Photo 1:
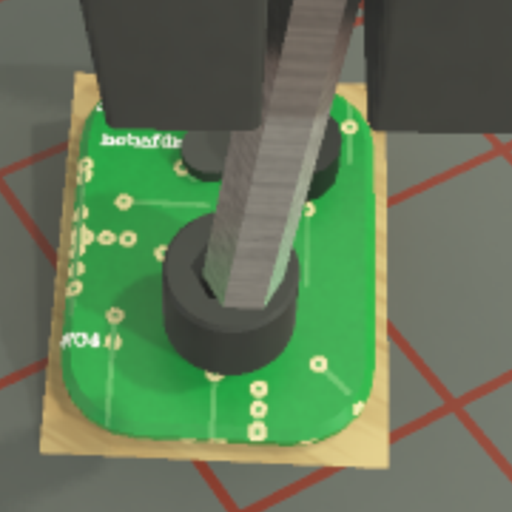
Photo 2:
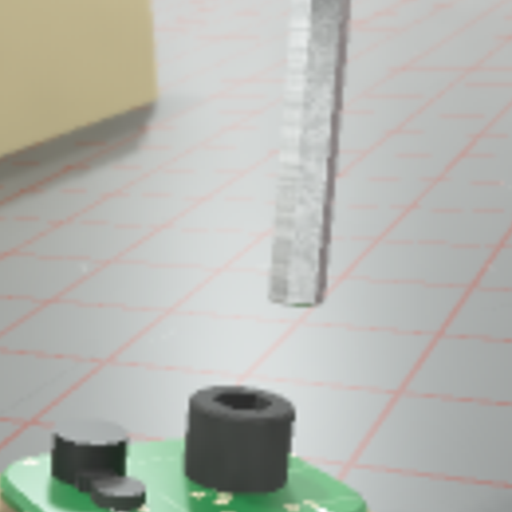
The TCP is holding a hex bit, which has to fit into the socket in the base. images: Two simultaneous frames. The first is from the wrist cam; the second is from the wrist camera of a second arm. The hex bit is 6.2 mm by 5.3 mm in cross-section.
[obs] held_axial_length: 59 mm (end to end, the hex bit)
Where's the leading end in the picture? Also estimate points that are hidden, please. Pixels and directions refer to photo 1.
(242, 278)

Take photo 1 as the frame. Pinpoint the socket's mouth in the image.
(230, 267)

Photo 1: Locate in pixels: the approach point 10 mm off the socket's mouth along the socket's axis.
(232, 207)

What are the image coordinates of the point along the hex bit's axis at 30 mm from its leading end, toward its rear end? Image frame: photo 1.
(293, 69)

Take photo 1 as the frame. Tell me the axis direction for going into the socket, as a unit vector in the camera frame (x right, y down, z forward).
[0.00, 0.57, 0.82]

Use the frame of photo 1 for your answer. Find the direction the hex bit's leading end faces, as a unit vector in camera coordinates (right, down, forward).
[-0.09, 0.54, 0.84]

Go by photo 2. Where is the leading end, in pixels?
(296, 303)

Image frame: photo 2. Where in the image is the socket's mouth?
(242, 401)

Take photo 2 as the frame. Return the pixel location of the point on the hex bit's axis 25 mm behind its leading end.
(316, 66)

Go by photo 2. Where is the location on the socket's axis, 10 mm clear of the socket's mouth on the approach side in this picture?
(252, 310)

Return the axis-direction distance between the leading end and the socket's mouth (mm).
10 mm

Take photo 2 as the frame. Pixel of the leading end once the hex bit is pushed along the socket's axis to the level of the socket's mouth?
(285, 393)

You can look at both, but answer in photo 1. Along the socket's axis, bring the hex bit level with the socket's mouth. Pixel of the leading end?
(239, 338)

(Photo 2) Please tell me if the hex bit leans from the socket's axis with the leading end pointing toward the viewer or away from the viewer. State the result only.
toward

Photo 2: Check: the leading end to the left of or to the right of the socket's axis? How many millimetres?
right, 4 mm

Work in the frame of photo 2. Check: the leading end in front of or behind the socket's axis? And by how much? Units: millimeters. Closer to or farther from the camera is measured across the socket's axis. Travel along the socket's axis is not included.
behind, 5 mm

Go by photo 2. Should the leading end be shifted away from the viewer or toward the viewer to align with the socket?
toward

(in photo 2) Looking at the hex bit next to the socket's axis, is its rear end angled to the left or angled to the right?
left

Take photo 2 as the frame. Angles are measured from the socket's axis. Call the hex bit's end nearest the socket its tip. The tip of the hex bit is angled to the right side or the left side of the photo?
It is angled to the right side.

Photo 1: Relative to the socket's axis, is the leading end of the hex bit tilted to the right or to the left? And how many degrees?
left, 5 degrees

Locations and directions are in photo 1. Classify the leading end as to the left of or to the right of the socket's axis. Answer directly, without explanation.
right
